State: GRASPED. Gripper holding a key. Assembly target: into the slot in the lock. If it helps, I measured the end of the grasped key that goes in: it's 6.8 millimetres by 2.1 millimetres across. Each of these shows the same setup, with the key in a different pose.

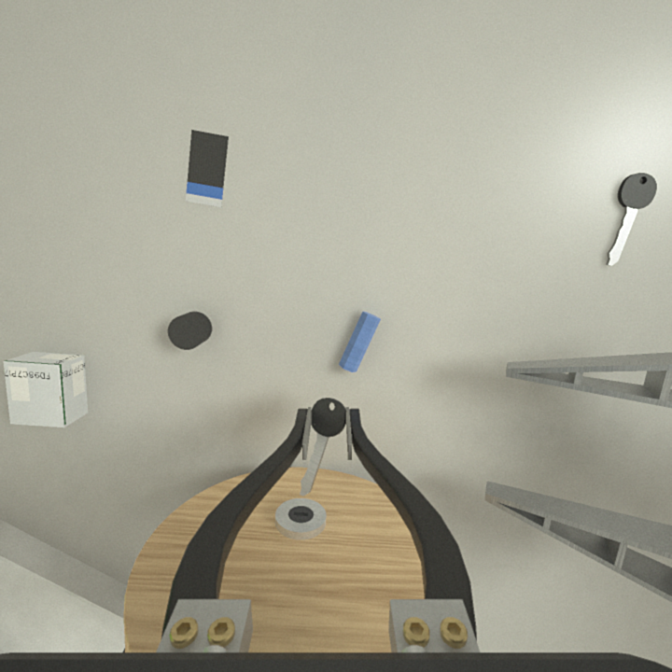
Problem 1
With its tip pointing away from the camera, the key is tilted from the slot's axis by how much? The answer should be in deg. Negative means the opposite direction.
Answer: -11
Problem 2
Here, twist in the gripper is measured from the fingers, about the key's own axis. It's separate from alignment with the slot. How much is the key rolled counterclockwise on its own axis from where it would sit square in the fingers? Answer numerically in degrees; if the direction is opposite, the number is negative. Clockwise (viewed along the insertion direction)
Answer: -25
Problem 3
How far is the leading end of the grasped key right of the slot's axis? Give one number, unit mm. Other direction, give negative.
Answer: 0.0
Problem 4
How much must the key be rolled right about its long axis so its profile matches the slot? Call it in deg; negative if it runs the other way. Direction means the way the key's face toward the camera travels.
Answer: 27
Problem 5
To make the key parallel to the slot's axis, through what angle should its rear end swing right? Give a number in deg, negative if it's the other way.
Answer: -15
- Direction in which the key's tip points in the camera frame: [-0.32, 0.95, 0.00]

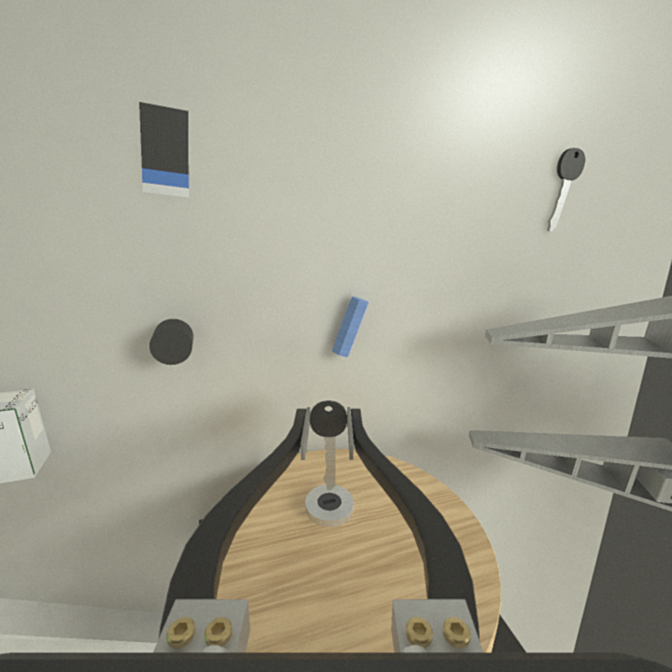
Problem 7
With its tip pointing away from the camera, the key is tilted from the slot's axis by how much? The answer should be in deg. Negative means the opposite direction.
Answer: -4
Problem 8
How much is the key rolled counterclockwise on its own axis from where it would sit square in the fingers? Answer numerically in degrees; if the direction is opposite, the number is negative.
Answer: 0
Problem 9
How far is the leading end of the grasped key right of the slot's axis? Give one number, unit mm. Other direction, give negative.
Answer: -0.4
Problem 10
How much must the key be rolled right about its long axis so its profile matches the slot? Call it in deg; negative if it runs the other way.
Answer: 18
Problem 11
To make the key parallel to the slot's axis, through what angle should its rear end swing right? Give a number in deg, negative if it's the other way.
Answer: 1
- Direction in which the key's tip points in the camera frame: [0.00, 0.96, 0.27]

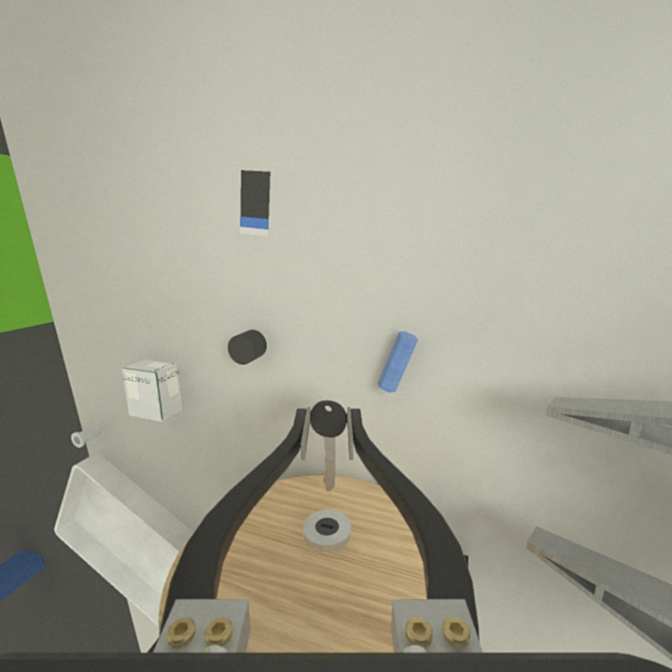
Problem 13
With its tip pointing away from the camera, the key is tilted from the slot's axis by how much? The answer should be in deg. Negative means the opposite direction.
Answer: -1
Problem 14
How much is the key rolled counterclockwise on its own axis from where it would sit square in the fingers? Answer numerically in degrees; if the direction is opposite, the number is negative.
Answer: -14
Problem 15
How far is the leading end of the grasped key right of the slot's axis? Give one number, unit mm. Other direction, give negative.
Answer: 0.7
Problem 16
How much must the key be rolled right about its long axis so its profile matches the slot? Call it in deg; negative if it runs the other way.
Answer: -6
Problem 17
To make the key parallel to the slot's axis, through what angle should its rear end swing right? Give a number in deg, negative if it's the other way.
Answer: 0
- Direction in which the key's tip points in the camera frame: [-0.01, 0.97, 0.24]

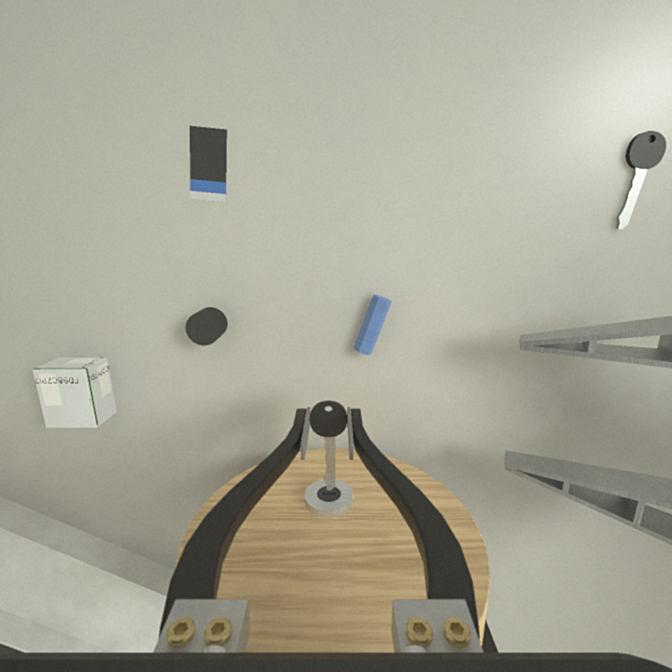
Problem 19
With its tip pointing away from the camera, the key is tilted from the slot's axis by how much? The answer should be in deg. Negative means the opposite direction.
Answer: 0
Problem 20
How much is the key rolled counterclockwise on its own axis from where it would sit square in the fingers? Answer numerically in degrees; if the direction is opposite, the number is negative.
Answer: 0
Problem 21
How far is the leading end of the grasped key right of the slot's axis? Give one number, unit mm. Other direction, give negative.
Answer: 0.0
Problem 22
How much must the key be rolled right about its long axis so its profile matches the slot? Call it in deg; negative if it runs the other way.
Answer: 0
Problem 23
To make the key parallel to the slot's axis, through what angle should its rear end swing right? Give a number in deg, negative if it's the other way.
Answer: 0
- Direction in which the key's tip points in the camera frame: [0.00, 0.96, 0.27]

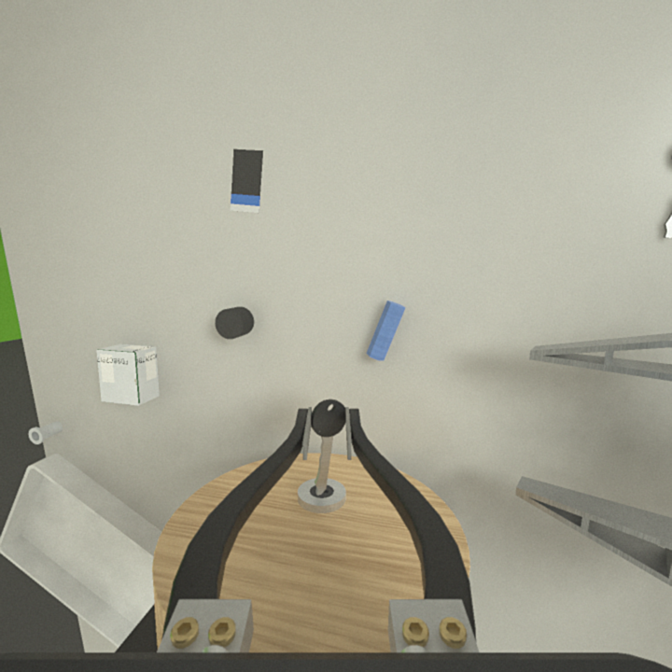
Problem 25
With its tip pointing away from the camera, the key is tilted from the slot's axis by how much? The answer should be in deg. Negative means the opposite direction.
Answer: -2
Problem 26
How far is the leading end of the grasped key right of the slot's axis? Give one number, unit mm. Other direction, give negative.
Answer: -1.7
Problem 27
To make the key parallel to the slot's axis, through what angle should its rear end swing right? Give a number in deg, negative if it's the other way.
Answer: -7
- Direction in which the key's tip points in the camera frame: [-0.13, 0.98, 0.14]

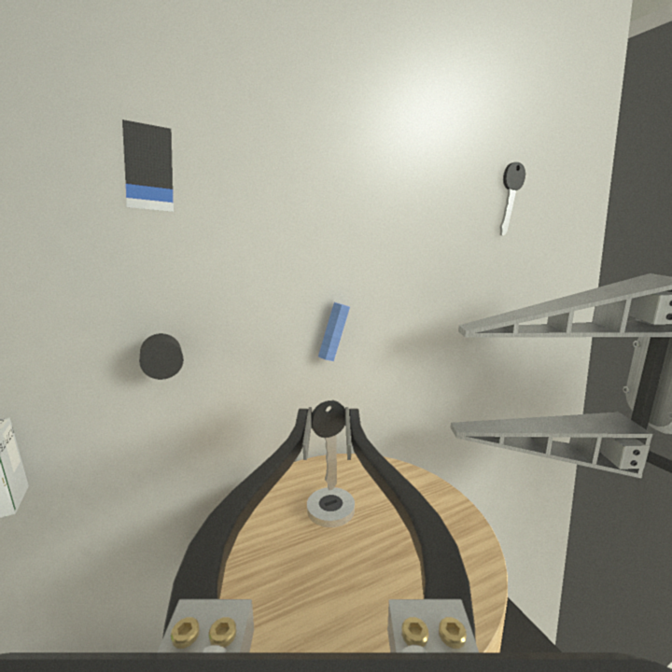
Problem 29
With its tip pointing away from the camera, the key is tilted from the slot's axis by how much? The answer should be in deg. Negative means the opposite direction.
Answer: 0
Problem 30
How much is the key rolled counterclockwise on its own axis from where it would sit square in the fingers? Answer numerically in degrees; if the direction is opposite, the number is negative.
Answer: 25
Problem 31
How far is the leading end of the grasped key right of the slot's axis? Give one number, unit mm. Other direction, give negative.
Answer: -0.1
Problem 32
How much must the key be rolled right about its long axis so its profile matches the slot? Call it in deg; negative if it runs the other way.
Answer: 0
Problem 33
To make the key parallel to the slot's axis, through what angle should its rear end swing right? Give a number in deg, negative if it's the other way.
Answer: 0
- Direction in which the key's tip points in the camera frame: [0.01, 0.96, 0.27]

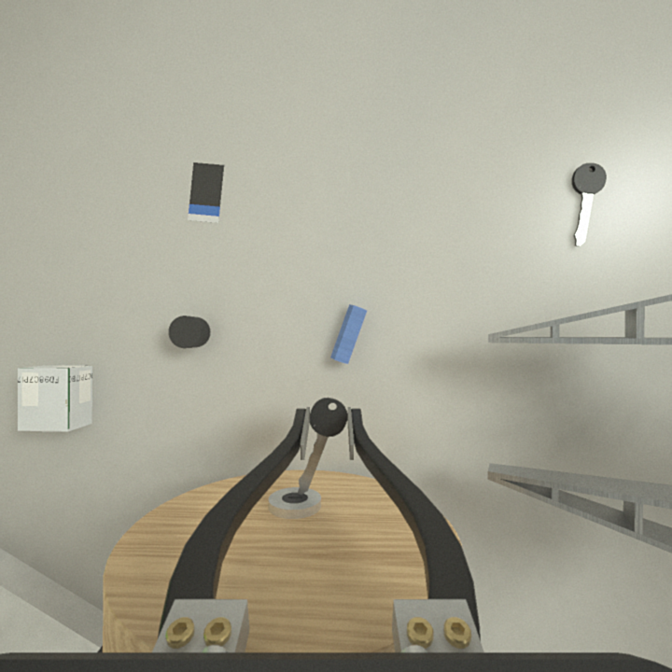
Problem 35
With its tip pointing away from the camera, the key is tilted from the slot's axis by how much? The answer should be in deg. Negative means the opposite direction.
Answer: 3
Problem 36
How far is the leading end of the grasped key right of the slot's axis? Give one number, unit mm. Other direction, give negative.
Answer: 2.1
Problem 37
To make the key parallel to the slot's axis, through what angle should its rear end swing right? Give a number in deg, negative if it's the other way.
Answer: -20
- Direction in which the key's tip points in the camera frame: [-0.36, 0.93, 0.02]
